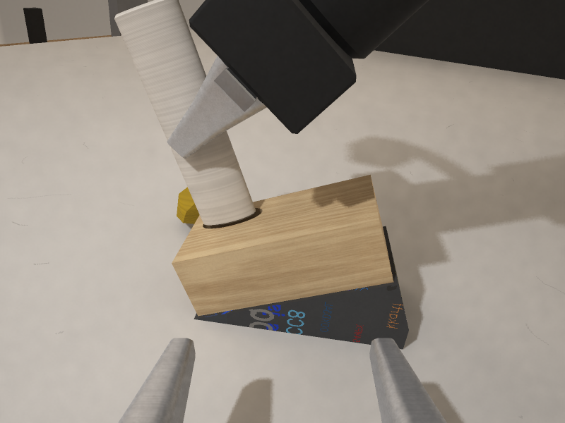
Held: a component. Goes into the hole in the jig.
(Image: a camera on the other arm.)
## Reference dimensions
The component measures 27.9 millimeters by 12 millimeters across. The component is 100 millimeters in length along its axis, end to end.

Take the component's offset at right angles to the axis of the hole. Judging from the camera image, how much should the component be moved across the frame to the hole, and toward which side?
1.1 mm toward the right

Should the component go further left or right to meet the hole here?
right

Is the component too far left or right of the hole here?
left
